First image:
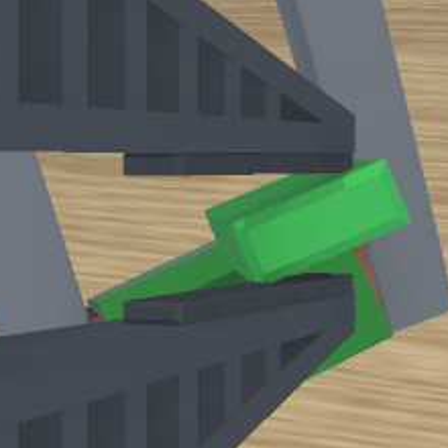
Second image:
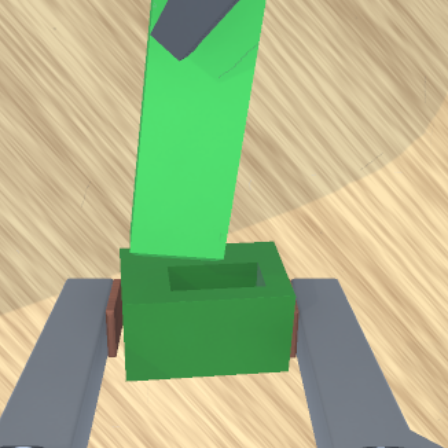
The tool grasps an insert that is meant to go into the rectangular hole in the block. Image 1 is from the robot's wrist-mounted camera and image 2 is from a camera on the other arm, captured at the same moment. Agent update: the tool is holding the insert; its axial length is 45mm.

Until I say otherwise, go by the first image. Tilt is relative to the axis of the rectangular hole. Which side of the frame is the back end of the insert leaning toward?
Left
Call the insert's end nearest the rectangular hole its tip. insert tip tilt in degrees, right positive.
5.5
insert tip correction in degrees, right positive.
-5.5
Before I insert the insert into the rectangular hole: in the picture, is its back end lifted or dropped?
Dropped
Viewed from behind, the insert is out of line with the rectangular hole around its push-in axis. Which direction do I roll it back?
Counterclockwise
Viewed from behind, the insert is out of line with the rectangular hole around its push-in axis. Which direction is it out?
Clockwise
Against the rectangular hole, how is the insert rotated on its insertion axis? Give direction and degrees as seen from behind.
Clockwise 1.9°
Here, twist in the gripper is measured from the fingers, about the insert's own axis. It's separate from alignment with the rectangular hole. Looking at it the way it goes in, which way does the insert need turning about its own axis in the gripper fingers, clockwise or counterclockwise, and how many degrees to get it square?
22.6° clockwise
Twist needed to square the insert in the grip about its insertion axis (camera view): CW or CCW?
CW
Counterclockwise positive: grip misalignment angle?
+22.6°
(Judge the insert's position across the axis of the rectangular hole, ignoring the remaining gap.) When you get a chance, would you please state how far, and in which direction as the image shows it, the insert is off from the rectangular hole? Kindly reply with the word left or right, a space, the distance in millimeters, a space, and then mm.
right 3.3 mm
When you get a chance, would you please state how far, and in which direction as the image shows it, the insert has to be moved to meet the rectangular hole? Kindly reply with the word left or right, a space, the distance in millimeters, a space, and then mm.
left 3.3 mm
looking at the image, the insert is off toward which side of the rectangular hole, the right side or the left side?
the right side
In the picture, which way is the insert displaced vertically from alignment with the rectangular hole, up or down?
Up
